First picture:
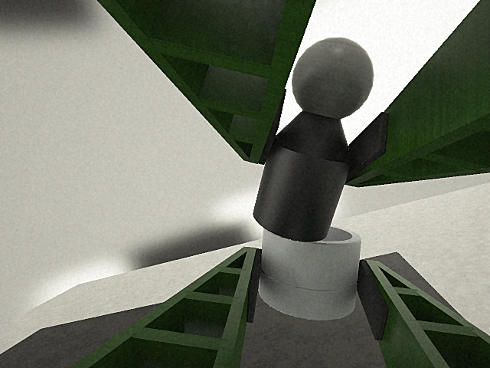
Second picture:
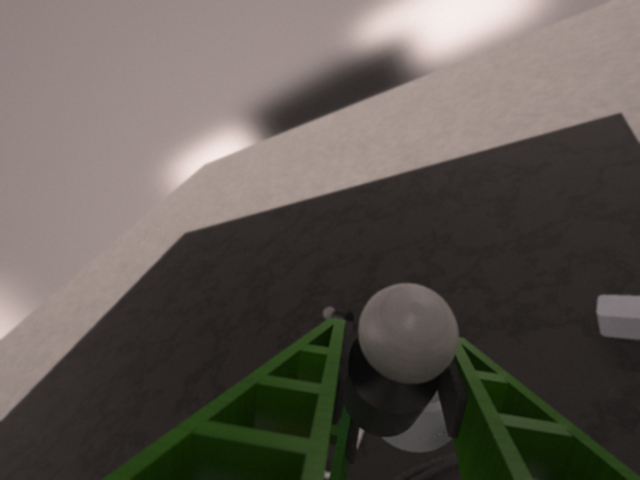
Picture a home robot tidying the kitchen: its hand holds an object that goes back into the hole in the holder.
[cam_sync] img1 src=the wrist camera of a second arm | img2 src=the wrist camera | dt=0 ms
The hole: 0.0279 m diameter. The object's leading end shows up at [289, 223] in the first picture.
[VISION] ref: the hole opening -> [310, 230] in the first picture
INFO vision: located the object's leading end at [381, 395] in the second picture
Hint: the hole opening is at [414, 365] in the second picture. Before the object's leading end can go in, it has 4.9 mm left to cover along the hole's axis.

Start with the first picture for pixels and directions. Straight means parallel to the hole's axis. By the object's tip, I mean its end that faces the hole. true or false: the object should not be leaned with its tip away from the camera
true
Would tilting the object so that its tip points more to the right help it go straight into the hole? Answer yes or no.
yes
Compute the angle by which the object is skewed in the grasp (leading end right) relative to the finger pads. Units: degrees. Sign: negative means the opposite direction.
0
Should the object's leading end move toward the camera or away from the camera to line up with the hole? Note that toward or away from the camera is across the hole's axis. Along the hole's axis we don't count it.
Away
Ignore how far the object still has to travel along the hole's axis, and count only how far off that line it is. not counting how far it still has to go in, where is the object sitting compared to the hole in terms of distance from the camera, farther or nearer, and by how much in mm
nearer, 16.2 mm
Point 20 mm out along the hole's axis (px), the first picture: [316, 174]
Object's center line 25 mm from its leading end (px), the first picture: [312, 143]
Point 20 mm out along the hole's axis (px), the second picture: [416, 324]
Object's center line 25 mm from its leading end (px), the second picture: [394, 362]
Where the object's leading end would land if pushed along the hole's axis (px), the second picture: [381, 404]
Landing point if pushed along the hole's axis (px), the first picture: [287, 238]
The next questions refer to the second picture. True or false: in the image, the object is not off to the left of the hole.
False
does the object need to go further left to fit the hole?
no
